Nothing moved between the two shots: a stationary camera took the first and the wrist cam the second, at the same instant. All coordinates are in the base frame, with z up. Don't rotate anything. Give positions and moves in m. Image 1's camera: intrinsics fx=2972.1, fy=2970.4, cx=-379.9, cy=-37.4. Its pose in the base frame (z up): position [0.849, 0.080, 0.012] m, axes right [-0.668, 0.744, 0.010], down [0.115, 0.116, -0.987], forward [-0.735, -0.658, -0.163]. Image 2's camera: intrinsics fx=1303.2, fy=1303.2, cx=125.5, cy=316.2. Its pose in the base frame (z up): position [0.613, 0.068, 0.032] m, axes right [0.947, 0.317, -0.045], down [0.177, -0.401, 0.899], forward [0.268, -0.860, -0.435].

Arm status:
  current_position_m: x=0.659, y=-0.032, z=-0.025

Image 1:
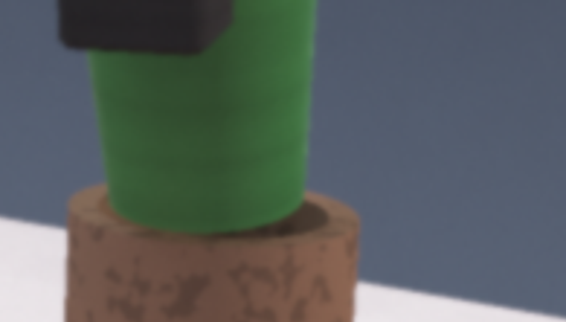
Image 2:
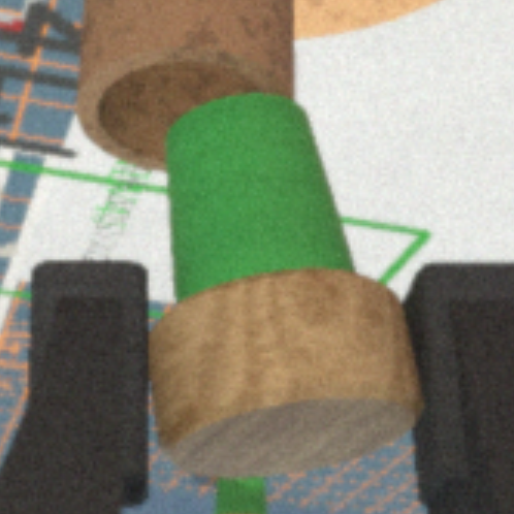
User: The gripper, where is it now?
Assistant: x=0.659, y=-0.032, z=-0.025
